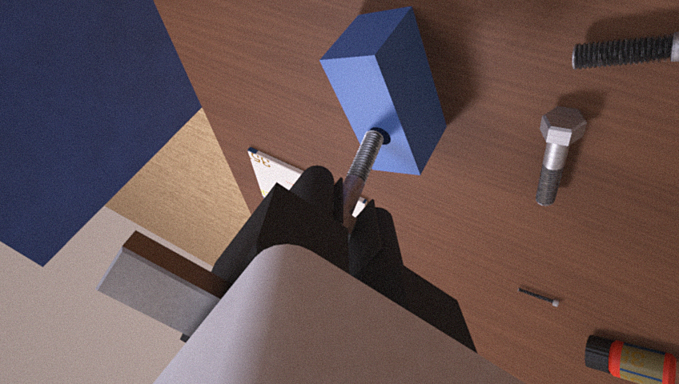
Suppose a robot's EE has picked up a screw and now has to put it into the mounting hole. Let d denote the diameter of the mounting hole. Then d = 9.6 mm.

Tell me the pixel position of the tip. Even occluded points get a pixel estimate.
(374, 136)
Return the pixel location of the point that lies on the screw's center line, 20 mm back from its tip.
(358, 174)
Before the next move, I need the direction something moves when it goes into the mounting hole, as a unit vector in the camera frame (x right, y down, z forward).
[0.48, -0.74, 0.46]
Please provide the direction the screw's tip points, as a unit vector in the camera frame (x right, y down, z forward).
[0.35, -0.78, 0.52]
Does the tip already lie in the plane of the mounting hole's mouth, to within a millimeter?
Yes
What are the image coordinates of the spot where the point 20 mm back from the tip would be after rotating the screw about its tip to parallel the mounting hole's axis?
(351, 172)
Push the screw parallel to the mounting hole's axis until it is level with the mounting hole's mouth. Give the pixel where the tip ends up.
(375, 135)
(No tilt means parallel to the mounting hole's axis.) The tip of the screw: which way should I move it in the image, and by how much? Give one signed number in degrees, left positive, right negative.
-7°
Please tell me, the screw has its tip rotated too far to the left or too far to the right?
Too far to the left.
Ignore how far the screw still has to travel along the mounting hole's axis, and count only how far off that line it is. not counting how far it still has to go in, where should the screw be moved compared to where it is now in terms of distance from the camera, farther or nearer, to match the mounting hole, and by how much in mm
nearer, 1 mm
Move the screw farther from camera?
No
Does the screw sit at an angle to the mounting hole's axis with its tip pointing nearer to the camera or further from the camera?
Further
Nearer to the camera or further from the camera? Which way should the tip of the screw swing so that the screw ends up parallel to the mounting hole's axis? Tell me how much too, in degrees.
4 degrees nearer
